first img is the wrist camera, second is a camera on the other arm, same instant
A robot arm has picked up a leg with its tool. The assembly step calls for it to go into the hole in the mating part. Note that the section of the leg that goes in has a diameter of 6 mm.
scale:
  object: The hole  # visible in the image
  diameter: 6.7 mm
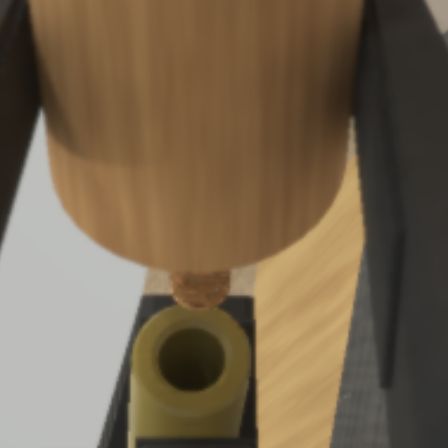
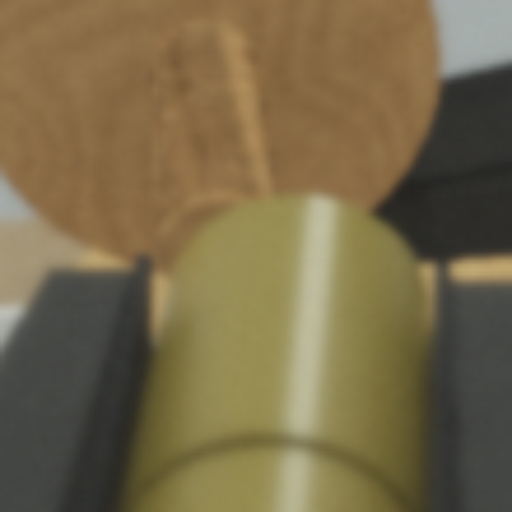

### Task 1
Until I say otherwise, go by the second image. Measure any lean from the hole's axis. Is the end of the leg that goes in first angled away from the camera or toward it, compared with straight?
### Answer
away
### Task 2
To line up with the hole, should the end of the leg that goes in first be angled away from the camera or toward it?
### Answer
toward
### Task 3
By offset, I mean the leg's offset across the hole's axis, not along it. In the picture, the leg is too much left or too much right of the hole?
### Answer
Too much left
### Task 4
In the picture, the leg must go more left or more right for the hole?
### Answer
More right
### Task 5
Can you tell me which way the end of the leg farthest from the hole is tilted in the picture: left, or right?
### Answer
Left
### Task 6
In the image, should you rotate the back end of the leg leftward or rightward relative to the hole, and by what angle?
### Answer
Rightward, 7°
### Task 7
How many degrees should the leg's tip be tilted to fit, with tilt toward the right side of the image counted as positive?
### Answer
-7°
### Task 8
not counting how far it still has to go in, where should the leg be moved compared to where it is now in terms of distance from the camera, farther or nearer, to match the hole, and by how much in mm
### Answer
nearer, 0.8 mm
